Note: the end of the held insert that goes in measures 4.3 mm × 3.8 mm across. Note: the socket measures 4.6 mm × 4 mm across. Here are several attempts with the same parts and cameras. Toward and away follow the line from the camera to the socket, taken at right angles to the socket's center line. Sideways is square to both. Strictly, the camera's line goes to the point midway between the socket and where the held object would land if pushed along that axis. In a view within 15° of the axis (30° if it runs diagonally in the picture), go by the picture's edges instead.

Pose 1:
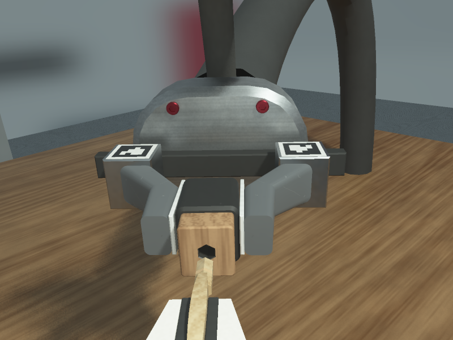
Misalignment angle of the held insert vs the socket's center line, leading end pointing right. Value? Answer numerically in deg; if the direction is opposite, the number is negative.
0

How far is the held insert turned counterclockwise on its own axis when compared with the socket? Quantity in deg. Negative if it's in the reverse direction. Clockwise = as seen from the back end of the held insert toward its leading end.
0

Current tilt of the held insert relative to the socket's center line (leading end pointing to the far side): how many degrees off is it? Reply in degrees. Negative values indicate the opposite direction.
0

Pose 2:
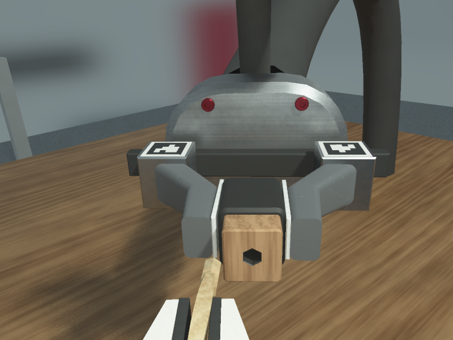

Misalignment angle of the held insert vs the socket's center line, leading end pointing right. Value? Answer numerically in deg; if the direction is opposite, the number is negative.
3

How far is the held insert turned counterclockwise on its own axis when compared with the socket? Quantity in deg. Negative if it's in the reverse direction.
-9

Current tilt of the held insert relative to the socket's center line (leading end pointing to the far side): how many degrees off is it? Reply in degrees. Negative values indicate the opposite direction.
0

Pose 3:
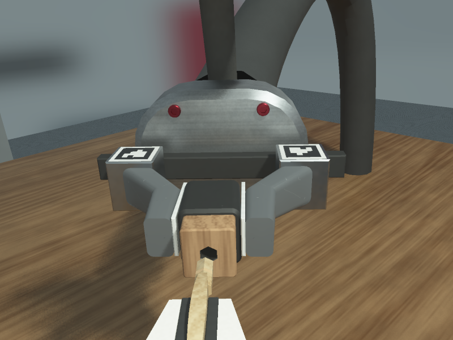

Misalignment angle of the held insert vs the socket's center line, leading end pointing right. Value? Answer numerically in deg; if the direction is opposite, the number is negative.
0

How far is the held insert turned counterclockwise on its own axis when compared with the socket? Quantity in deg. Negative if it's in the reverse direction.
0

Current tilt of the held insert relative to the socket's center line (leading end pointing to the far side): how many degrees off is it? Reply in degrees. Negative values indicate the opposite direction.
0

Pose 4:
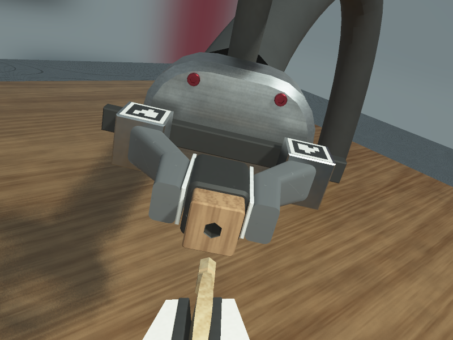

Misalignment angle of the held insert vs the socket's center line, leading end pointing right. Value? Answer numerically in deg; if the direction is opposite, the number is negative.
1

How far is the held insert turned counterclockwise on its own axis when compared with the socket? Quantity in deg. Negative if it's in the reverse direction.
1

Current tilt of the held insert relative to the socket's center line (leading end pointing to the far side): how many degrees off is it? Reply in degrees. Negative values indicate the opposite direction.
3

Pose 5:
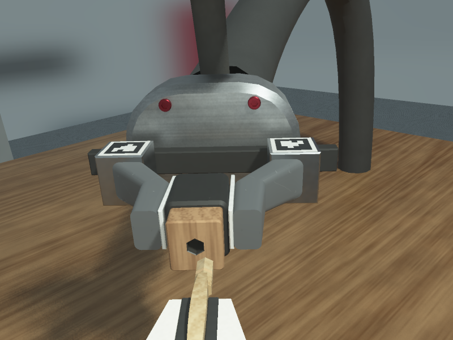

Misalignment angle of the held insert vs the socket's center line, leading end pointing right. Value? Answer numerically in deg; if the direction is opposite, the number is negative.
0

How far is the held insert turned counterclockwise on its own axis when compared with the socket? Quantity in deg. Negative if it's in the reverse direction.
0

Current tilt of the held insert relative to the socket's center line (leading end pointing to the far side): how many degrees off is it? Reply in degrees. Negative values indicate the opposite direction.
0

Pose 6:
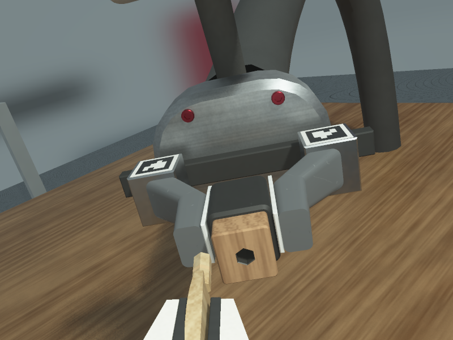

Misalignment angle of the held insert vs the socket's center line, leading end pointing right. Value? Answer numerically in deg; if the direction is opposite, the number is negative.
-2

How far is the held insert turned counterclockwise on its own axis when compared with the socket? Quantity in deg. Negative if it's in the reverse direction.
0

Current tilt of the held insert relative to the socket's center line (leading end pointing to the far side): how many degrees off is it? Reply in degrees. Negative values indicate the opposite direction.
-8

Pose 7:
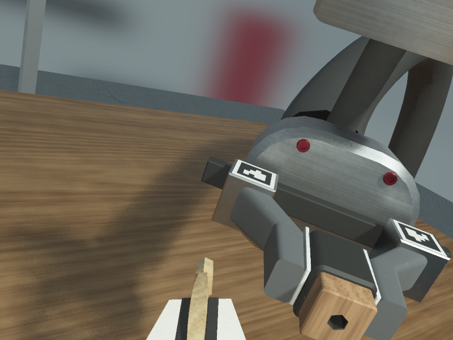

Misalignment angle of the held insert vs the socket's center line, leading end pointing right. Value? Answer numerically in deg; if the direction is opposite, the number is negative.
-8

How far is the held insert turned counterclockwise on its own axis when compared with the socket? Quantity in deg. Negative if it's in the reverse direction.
20

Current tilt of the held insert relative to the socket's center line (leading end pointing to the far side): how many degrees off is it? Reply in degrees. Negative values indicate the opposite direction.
-3

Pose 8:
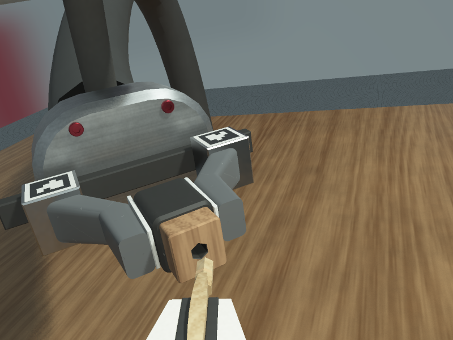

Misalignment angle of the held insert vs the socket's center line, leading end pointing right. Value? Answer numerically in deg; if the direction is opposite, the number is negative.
25

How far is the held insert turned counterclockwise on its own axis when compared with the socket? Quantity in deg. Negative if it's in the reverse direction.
-6
